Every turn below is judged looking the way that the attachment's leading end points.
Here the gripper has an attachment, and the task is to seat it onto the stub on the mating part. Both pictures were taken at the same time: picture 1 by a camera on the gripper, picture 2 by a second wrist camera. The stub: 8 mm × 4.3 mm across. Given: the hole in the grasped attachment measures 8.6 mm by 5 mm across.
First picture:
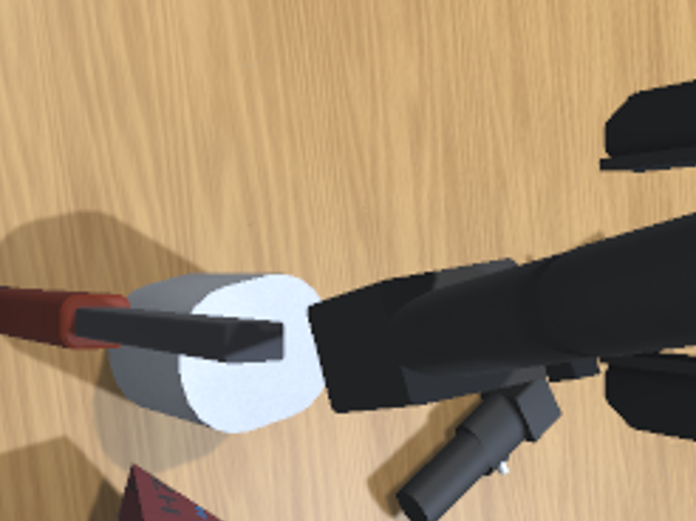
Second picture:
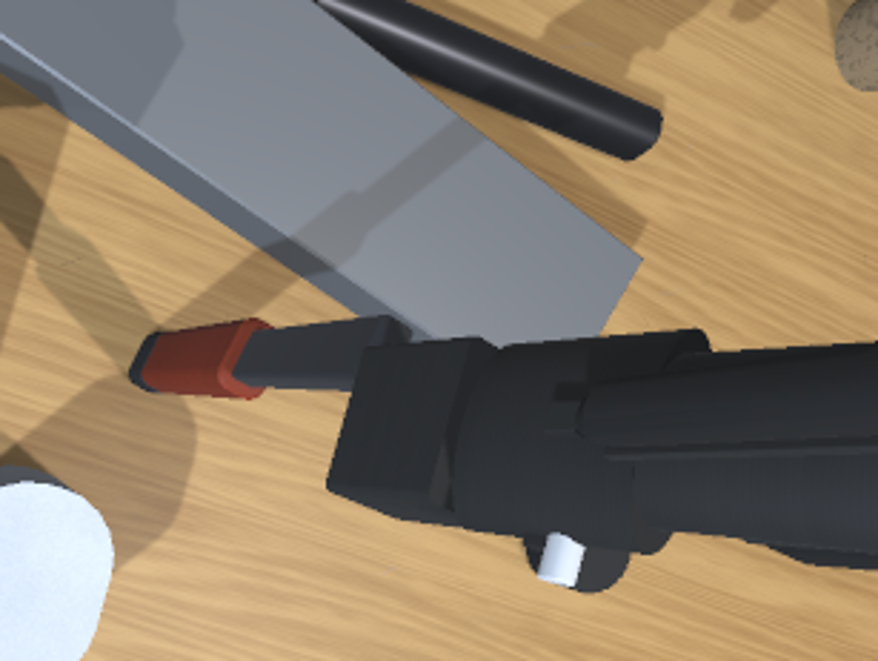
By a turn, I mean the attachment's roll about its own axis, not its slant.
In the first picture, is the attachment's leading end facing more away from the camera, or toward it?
away

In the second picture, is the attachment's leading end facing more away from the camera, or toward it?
away

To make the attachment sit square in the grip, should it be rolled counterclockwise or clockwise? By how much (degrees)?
8° clockwise
